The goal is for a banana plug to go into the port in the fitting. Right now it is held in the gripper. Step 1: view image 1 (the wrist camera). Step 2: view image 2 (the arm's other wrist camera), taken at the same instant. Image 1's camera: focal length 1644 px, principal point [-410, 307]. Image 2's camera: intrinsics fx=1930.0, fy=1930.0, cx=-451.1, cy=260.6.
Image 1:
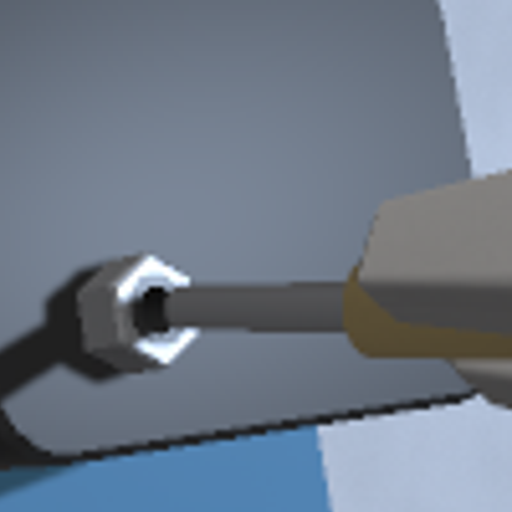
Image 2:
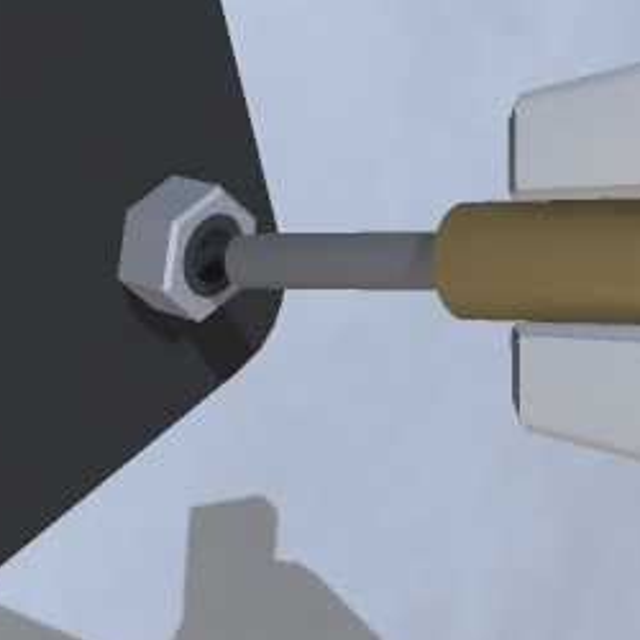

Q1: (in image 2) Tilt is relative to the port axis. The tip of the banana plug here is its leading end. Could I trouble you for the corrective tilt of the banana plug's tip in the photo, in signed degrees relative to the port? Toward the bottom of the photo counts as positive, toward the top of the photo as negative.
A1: -12°

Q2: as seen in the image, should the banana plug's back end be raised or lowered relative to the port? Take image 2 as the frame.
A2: it should be lowered.

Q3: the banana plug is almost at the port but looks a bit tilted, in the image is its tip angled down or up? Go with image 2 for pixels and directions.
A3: its tip is angled down.
